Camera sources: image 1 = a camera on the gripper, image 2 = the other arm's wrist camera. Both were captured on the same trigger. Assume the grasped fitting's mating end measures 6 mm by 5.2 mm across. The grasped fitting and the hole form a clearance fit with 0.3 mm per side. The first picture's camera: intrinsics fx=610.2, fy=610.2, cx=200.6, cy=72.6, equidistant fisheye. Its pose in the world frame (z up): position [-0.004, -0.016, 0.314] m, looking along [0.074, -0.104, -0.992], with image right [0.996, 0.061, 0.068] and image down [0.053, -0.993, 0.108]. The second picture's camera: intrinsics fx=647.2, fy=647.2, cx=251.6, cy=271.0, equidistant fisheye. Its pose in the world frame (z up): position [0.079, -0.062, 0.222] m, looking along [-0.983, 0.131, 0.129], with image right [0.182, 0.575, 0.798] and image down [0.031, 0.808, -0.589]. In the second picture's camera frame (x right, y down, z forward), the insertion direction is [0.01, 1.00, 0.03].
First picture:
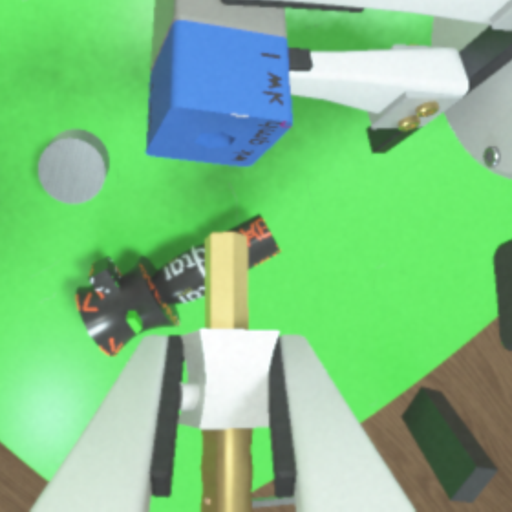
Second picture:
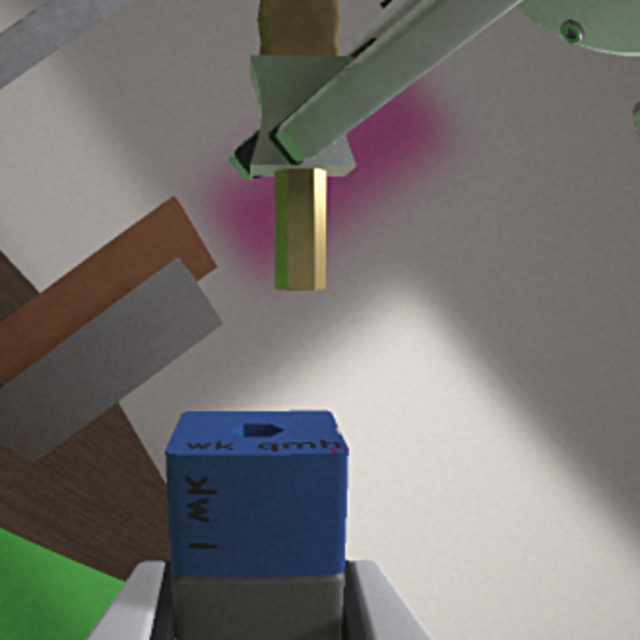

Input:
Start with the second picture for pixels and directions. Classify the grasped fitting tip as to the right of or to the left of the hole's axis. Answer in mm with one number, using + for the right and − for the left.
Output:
5.1

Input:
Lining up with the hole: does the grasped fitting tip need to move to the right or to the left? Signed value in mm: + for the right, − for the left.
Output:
-5.1

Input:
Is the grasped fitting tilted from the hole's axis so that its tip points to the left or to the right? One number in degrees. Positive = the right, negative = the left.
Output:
-1

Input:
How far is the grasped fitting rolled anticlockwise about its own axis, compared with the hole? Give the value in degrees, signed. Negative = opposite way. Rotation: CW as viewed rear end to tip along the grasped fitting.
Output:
0
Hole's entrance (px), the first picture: (215, 140)
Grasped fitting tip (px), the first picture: (225, 237)
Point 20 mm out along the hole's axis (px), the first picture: (214, 266)
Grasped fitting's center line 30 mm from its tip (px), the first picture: (226, 454)
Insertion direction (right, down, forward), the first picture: [0.01, -0.87, 0.49]
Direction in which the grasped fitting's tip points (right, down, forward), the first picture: [0.01, -0.87, 0.50]
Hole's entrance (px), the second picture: (256, 430)
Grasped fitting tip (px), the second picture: (300, 289)
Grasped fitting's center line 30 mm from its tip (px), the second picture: (298, 36)
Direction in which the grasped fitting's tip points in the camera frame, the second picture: [0.00, 1.00, 0.03]
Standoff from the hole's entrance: 16.7 mm
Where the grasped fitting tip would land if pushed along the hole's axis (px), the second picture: (299, 429)
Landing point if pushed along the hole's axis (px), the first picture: (225, 127)

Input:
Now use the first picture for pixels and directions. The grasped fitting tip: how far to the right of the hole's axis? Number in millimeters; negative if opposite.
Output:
1.5
